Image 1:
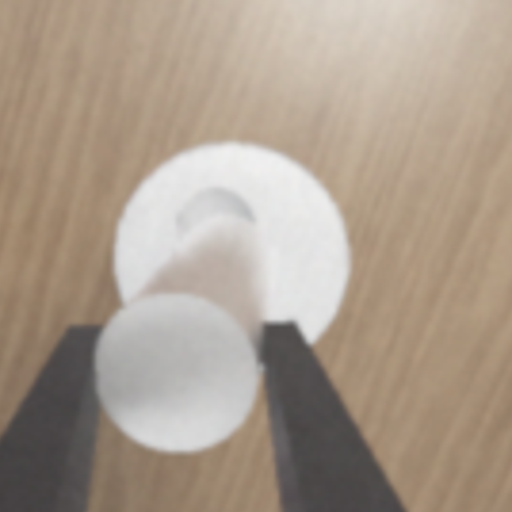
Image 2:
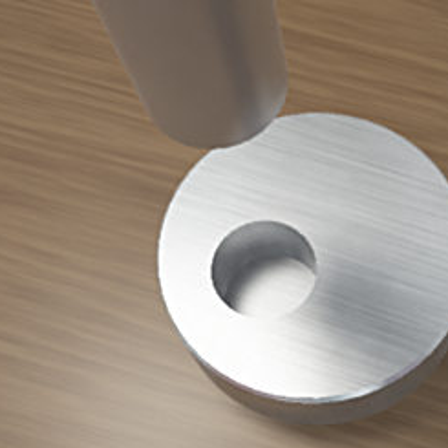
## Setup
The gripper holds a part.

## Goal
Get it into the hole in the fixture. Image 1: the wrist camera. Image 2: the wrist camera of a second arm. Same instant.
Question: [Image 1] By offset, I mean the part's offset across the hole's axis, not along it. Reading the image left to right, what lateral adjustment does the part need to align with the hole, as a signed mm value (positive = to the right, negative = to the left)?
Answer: -7.0 mm
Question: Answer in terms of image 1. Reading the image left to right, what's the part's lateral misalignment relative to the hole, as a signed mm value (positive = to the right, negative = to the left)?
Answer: +7.0 mm
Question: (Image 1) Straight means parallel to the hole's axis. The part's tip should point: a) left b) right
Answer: a
